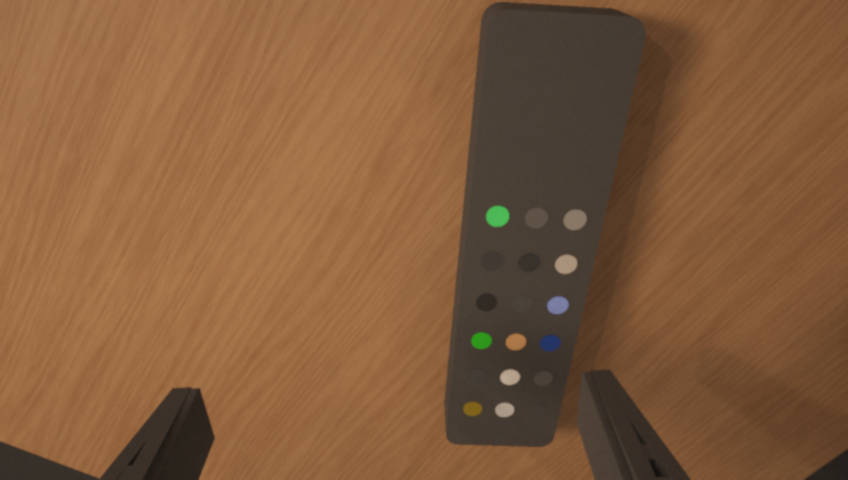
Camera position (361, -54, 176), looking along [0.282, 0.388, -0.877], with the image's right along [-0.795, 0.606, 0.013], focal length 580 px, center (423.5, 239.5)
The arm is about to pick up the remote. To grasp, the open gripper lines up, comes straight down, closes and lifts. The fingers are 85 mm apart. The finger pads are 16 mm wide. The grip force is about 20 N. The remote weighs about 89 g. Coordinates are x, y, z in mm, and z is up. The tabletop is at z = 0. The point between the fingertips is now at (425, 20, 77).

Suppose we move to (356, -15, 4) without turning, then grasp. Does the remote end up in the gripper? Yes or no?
Yes

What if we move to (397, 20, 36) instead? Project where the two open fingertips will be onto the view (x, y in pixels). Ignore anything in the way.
(323, 257) and (628, 243)

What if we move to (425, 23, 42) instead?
(254, 327) and (551, 314)

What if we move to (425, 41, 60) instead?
(288, 410) and (602, 397)

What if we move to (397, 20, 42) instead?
(320, 269) and (636, 255)
